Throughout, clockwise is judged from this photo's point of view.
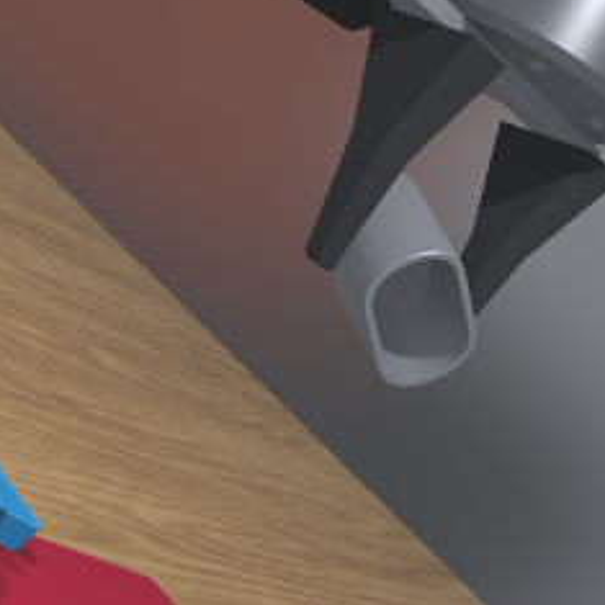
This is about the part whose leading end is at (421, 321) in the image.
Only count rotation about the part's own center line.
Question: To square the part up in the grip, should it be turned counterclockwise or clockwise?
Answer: Counterclockwise
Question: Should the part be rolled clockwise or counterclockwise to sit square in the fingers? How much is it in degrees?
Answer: Counterclockwise, 24°
